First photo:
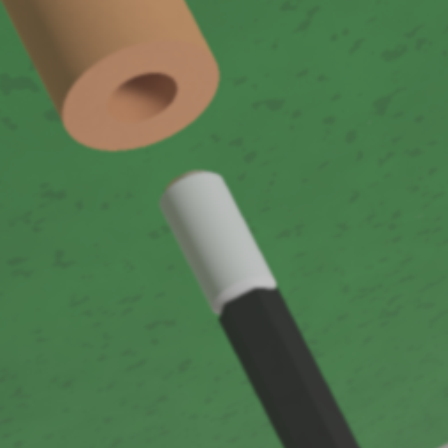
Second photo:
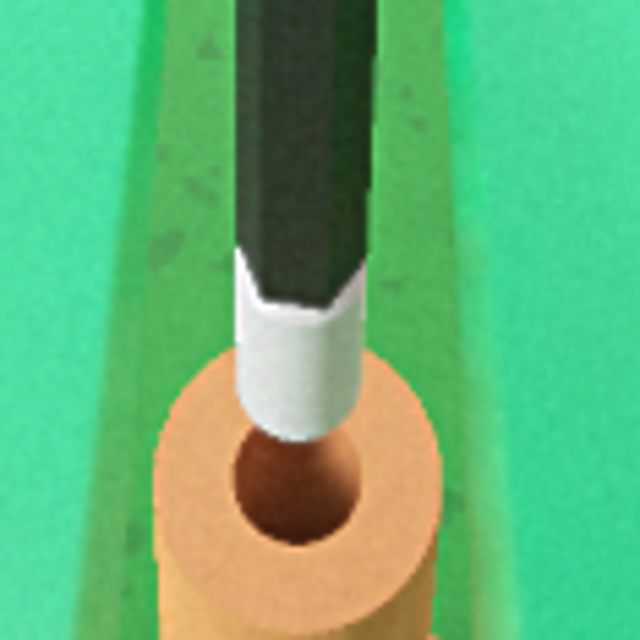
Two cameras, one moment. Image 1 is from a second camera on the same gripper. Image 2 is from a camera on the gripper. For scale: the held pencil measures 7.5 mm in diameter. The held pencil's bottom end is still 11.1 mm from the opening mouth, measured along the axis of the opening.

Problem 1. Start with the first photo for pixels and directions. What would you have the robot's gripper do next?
It's lined up and straight, so slide it straight in.
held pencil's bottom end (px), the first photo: (187, 186)
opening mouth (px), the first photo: (142, 98)
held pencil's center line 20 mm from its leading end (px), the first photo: (269, 345)
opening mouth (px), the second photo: (297, 476)
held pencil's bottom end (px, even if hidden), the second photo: (299, 384)
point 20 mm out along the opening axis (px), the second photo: (300, 306)
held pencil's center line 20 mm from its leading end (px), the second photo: (302, 199)
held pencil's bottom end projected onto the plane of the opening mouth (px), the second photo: (298, 475)
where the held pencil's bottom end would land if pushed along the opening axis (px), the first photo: (142, 98)
